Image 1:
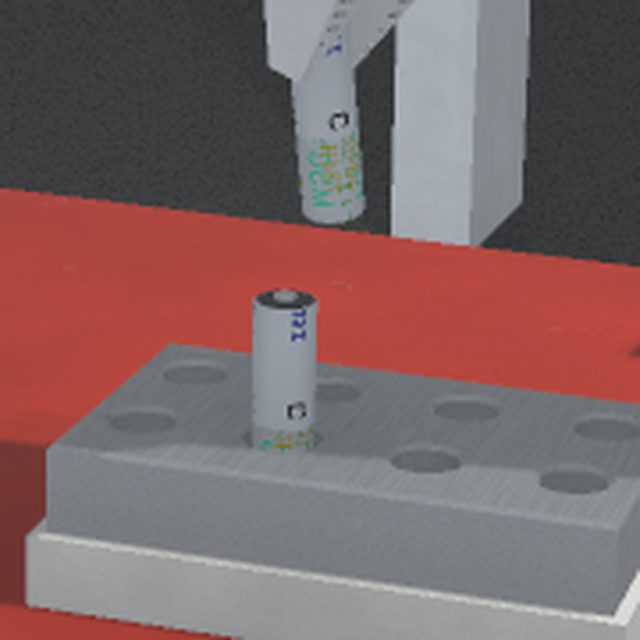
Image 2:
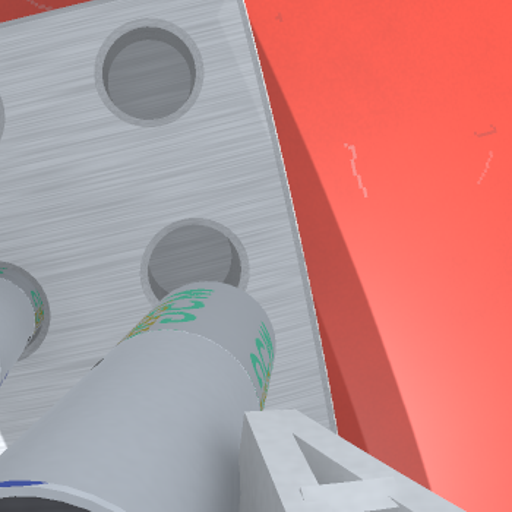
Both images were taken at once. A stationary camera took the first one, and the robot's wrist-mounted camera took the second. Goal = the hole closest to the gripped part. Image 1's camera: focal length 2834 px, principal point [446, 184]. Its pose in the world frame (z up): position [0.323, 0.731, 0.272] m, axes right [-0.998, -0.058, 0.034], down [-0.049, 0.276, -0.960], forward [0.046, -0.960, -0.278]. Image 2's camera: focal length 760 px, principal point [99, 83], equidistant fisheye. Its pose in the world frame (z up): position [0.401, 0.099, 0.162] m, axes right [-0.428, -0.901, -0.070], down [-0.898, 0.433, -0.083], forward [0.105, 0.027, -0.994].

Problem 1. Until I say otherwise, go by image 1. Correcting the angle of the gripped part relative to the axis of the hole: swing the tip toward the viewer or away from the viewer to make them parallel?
toward
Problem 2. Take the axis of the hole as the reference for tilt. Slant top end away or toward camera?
away
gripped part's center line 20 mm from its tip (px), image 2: [173, 409]
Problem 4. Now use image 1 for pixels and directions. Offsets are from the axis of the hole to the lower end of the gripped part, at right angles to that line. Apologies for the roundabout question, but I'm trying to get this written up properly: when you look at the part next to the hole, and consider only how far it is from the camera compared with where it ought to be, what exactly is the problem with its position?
It's too close to the camera
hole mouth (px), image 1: [329, 389]
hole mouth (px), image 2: [195, 272]
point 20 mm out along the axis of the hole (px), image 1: [331, 309]
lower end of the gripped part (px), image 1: [333, 210]
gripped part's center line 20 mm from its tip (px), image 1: [327, 132]
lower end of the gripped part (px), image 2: [209, 345]
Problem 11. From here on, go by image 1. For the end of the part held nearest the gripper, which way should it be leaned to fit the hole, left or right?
right
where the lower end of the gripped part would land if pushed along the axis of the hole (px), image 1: [329, 391]
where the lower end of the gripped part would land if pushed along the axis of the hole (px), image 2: [189, 275]
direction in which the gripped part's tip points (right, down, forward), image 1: [0.06, 0.89, 0.46]
